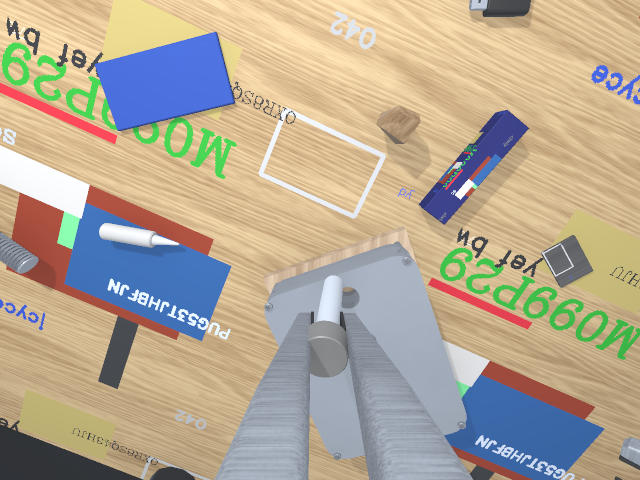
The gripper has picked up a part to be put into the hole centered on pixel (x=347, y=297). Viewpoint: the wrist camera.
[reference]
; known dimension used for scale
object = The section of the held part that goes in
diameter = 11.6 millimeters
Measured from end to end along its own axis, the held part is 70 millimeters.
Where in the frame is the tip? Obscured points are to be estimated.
(333, 282)
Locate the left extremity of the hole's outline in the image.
(335, 298)
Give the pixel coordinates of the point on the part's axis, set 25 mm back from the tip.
(330, 303)
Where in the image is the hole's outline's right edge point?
(359, 297)
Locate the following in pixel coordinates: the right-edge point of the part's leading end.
(340, 282)
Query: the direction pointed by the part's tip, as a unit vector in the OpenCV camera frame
[0.10, -0.32, 0.94]
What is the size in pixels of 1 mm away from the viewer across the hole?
1.5
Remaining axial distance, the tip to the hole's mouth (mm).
3 mm
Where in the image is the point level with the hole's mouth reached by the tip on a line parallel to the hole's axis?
(333, 281)
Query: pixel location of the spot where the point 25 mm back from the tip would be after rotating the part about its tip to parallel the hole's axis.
(333, 301)
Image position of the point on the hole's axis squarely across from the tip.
(347, 299)
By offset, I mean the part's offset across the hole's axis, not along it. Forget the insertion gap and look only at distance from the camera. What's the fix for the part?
Move it away from the camera.
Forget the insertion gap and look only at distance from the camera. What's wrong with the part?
Too close to the camera.
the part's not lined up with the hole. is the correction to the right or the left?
to the right
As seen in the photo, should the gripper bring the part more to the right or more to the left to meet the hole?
It should bring it more to the right.
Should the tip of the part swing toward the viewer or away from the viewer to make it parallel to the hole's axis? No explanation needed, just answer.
Away
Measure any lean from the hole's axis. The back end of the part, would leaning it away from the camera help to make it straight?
No
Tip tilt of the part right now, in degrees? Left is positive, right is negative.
-3°
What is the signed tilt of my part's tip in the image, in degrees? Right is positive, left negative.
3°
